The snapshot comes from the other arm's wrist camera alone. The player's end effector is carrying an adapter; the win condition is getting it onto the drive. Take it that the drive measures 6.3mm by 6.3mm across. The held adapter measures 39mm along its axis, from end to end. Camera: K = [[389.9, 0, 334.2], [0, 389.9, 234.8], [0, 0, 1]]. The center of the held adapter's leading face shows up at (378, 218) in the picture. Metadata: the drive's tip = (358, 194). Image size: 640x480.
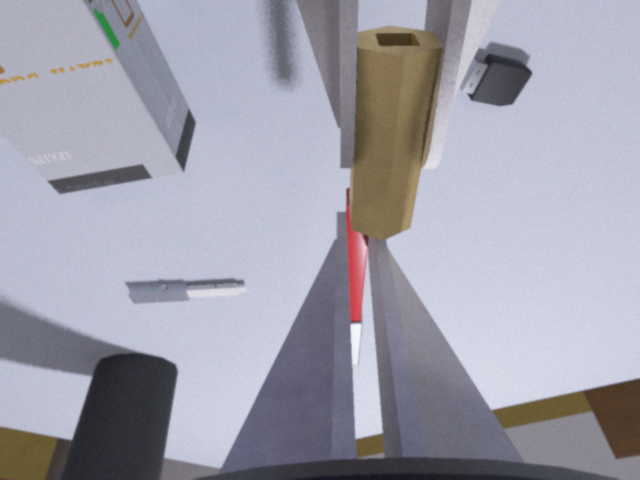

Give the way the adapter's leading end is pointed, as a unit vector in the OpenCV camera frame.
[0.00, 0.73, 0.69]

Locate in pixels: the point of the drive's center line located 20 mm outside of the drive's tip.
(362, 123)

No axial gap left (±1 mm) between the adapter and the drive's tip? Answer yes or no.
yes

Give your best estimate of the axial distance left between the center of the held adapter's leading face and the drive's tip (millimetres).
0.6

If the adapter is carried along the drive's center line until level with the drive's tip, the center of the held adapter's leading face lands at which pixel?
(378, 220)

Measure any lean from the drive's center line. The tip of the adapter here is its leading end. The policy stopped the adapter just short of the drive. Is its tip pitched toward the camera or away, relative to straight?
Its tip is pitched toward the camera.

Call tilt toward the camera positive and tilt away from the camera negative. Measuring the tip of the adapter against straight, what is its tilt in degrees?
+3°

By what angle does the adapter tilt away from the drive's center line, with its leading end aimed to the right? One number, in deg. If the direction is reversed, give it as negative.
0

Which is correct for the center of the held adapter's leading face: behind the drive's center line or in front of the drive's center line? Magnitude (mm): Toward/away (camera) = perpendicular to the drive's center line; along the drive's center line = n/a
9.0 mm in front

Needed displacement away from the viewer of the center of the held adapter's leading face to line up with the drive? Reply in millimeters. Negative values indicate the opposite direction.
9.0

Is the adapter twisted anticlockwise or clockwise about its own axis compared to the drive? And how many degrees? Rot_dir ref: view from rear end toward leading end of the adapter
2° anticlockwise
